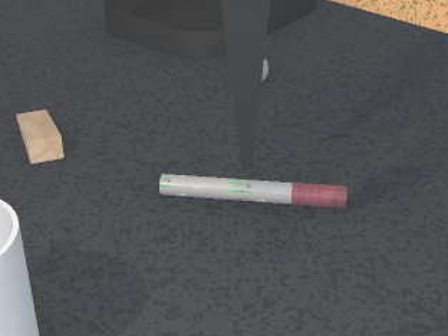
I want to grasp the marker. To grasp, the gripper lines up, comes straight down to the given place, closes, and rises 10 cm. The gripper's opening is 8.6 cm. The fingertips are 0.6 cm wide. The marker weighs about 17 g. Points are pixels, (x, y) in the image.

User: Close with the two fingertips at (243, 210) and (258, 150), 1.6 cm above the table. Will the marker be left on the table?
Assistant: Yes
